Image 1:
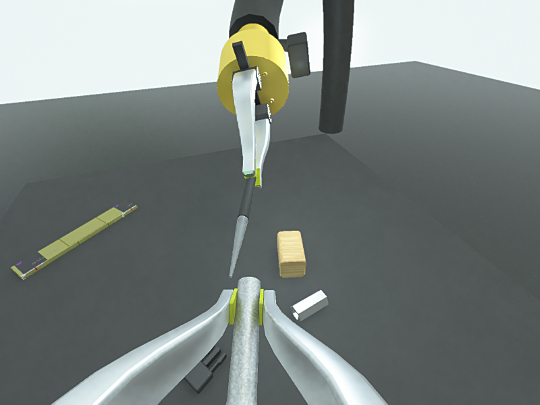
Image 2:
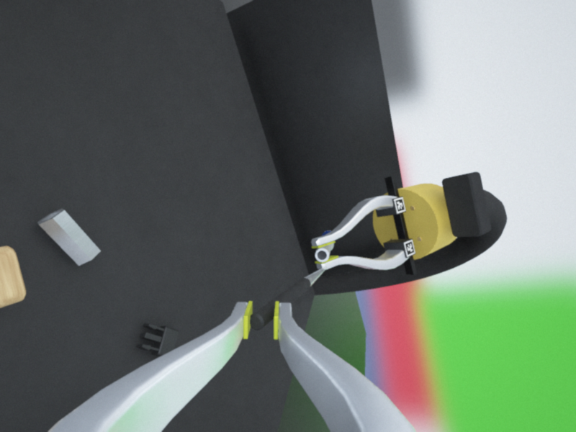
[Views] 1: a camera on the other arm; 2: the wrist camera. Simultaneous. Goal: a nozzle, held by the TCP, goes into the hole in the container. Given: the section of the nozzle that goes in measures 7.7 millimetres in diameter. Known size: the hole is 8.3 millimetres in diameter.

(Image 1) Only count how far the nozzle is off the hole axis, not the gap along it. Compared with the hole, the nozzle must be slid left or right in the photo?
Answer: Right
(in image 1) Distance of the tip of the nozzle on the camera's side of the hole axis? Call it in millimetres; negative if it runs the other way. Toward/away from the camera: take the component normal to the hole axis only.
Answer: 0
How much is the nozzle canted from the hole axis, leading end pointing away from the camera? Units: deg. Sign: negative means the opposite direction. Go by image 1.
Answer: -12
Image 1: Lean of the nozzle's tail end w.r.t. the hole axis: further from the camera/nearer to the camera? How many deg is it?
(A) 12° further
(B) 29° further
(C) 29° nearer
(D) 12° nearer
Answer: A
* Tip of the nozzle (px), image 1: (230, 277)
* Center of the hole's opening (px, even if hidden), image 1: (249, 281)
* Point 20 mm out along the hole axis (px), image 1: (251, 250)
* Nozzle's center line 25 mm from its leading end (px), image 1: (237, 245)
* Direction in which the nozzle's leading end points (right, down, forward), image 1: [-0.05, 0.55, -0.83]
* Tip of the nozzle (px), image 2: (326, 267)
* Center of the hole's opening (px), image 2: (322, 255)
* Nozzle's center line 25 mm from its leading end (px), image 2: (317, 274)
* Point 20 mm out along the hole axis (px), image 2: (320, 260)
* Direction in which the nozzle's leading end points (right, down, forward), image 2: [0.40, -0.05, 0.91]
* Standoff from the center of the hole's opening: 2 mm
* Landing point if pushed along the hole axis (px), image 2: (326, 266)
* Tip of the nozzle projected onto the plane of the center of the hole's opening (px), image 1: (230, 280)
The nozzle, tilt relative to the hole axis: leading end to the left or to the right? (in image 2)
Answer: Right
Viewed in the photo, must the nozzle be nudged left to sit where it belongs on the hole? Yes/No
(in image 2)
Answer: Yes
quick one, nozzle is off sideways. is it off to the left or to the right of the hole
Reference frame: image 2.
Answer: to the right
